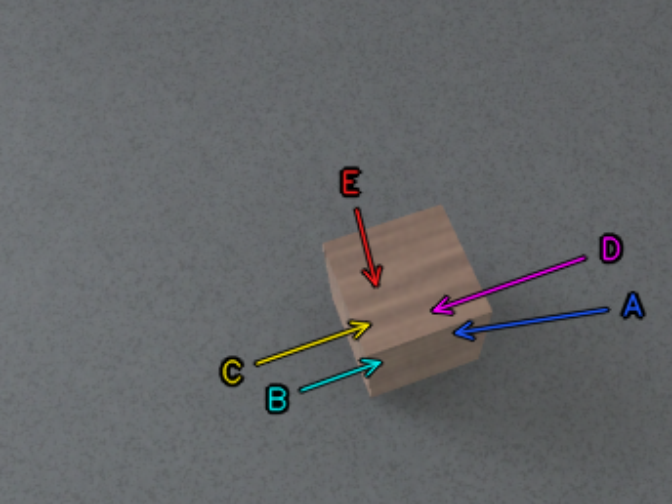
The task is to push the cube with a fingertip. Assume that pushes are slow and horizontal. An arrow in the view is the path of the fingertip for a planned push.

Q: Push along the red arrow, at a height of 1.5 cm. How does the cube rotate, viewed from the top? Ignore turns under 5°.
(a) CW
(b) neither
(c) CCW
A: c
